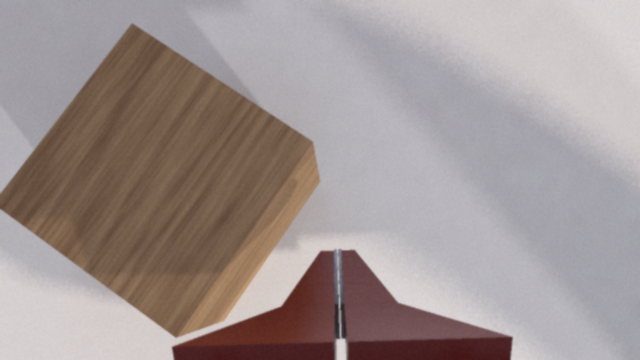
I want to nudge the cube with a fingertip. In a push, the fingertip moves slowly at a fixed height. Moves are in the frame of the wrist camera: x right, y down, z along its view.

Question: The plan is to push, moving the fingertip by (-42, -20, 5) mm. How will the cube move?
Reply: It slides along with almost no turn.

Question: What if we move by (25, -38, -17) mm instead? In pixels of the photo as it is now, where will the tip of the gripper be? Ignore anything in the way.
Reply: (464, 89)

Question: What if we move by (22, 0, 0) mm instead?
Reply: (433, 264)
